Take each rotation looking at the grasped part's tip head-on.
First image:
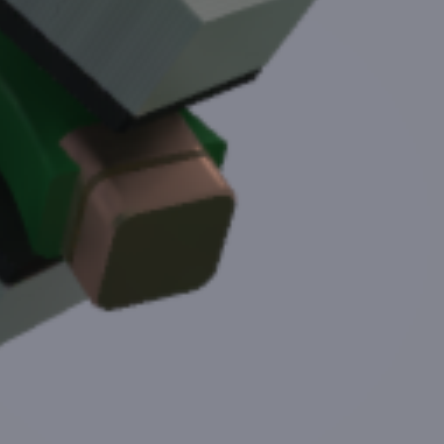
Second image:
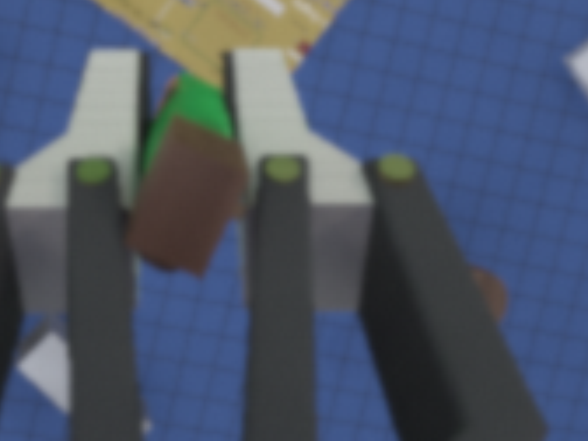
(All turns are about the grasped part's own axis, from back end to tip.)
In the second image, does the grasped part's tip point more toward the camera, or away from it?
Away
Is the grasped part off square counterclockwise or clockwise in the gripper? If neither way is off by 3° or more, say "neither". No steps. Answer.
Counterclockwise
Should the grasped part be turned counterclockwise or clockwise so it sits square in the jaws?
Clockwise
